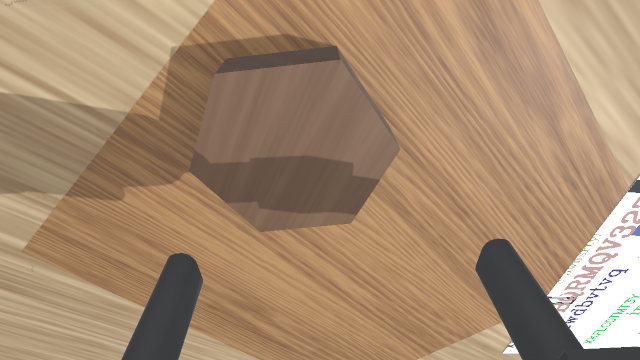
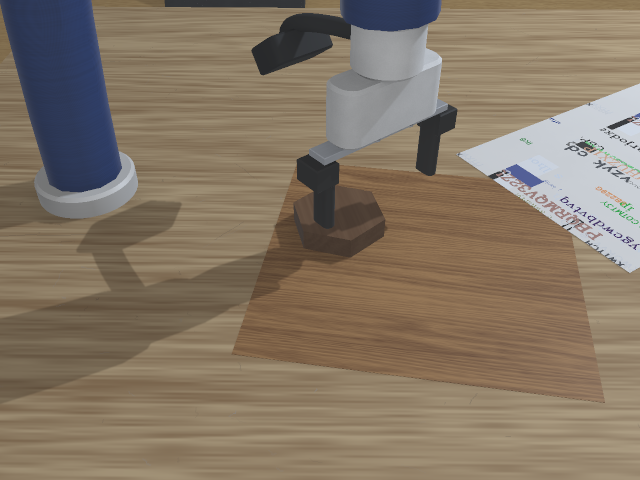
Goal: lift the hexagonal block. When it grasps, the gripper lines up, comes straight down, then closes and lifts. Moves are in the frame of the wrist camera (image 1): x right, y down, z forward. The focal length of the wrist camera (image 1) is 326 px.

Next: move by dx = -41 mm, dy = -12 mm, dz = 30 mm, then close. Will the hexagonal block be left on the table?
Yes

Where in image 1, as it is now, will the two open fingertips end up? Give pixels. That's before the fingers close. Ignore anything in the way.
(135, 225) and (357, 215)

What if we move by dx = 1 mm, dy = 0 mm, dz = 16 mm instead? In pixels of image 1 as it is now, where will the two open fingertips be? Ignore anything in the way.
(216, 257) and (459, 246)

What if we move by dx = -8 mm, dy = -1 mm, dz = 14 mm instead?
(193, 255) and (440, 244)

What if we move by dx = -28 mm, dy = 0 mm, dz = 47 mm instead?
(180, 243) and (379, 234)

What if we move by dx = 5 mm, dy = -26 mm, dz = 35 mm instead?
(237, 194) and (452, 184)
